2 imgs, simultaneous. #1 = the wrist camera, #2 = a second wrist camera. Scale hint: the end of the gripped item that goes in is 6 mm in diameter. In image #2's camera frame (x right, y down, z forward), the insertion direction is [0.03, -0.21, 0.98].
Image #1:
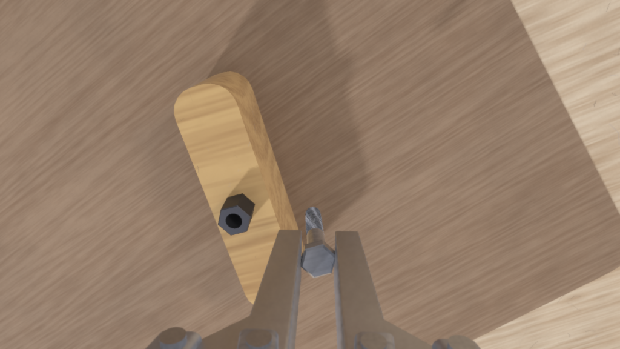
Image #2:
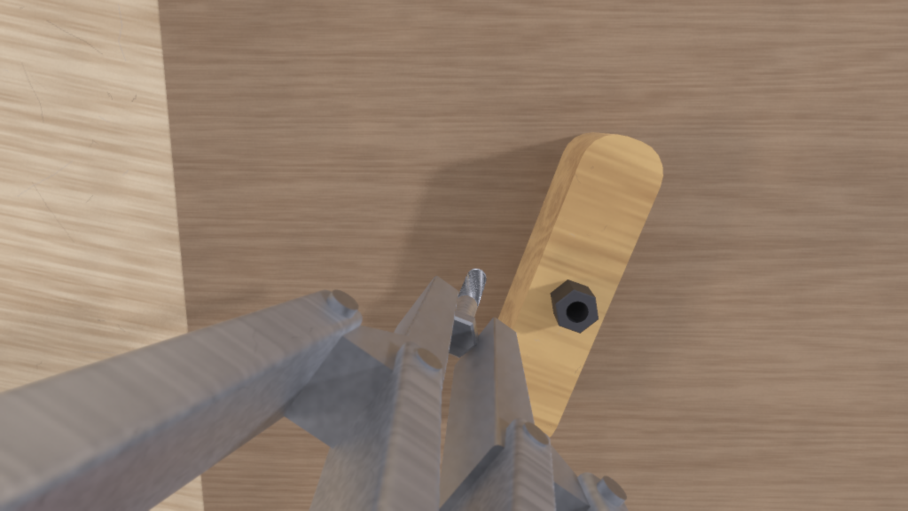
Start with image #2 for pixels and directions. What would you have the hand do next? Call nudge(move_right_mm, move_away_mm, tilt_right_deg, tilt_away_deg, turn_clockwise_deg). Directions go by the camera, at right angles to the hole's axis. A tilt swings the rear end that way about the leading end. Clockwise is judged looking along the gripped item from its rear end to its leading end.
nudge(25.5, 21.8, 8, -2, 0)
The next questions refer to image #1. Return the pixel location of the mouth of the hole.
(233, 221)
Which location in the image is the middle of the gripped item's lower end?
(312, 213)
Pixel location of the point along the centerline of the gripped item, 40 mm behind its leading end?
(317, 257)
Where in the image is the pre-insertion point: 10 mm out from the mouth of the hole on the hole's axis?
(228, 232)
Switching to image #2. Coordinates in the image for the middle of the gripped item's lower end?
(476, 277)
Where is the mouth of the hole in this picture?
(577, 312)
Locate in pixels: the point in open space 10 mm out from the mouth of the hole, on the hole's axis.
(582, 322)
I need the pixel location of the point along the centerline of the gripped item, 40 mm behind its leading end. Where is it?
(456, 331)
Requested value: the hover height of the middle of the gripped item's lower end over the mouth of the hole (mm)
8.4 mm
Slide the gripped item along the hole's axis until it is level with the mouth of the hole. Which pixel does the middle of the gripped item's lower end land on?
(476, 271)
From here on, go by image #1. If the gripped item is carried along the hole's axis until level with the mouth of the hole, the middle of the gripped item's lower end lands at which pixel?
(313, 204)
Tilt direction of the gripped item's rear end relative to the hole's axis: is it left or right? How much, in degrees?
Right, 1°
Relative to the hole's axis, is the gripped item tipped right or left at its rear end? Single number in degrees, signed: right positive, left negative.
1
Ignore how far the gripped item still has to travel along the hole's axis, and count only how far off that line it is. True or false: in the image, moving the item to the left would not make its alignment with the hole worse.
True
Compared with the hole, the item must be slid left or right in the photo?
Left
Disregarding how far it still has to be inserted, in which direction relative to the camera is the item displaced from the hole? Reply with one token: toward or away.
toward
